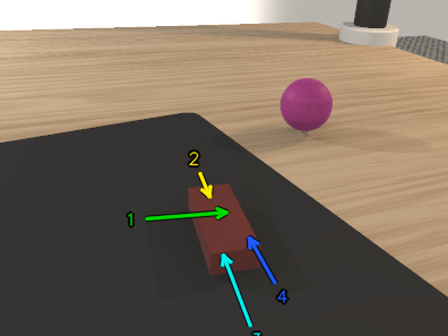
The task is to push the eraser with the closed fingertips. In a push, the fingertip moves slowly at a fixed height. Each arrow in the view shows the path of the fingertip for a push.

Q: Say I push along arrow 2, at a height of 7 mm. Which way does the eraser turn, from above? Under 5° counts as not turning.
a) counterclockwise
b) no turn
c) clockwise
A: b
